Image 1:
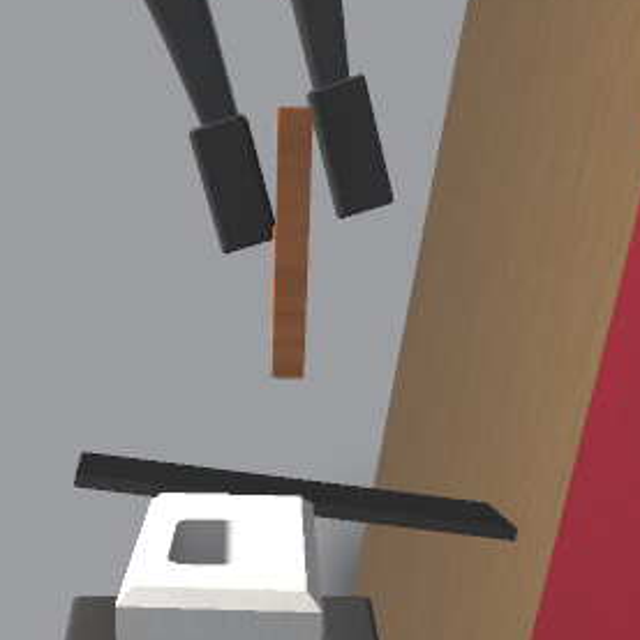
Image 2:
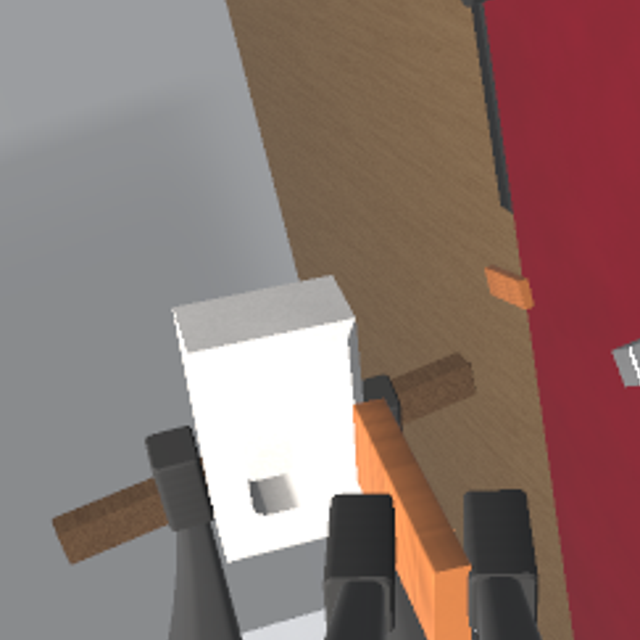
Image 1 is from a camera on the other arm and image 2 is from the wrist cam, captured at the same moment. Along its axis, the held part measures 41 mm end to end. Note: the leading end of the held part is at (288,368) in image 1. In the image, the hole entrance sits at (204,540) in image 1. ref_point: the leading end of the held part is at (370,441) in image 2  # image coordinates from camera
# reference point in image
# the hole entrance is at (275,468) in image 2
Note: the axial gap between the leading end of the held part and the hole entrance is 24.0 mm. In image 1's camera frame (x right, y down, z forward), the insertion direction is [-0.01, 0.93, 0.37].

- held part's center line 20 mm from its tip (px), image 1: (291,246)
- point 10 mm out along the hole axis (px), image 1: (205,481)
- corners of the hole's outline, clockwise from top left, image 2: (239,429), (296,416), (308,505), (254,518)
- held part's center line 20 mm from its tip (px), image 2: (407,518)
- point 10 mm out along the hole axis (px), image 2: (287,501)
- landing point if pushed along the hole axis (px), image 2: (332,363)
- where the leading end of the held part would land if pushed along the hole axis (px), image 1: (283,503)
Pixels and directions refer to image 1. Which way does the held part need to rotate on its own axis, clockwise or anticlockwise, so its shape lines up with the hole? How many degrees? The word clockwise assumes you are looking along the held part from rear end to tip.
anticlockwise, 2°
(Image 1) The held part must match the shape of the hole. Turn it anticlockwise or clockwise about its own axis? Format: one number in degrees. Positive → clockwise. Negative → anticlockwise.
-2
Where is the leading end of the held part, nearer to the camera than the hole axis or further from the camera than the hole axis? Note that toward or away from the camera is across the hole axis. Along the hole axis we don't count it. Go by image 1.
further
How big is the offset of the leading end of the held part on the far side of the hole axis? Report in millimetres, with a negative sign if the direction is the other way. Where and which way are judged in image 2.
-17
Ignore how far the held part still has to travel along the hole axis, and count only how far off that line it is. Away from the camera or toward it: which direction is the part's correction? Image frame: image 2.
Away from the camera.
